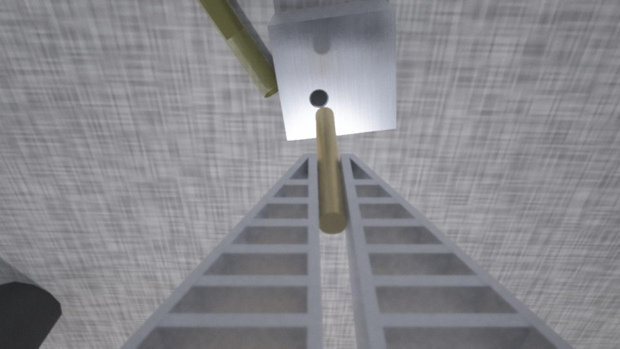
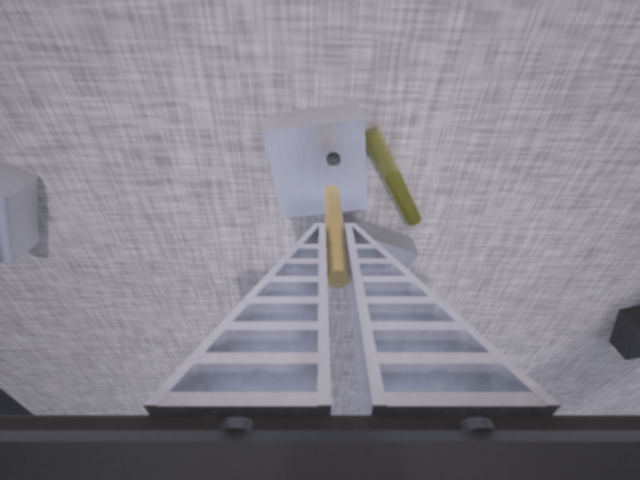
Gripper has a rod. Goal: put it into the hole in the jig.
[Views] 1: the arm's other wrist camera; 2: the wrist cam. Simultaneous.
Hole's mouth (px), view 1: (319, 98)
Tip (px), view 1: (324, 115)
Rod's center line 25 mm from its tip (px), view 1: (327, 151)
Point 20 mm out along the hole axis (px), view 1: (319, 117)
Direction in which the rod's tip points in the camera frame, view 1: [0.00, -0.57, 0.82]
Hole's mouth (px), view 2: (333, 159)
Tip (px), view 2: (331, 192)
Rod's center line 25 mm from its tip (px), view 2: (334, 221)
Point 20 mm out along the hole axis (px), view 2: (335, 176)
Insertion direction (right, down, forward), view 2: [-0.01, -0.61, 0.79]
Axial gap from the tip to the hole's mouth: 2.72 cm
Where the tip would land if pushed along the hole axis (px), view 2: (329, 166)
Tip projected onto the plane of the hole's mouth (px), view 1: (323, 90)

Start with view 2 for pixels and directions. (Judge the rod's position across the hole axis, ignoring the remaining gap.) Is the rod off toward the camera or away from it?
away

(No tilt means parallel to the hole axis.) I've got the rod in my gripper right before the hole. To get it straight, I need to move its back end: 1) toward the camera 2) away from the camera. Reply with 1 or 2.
2

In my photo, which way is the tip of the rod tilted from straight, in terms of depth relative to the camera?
Away from the camera

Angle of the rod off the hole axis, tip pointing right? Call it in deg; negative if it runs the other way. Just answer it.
0

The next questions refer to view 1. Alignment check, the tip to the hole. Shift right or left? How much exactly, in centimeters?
0.19 cm left
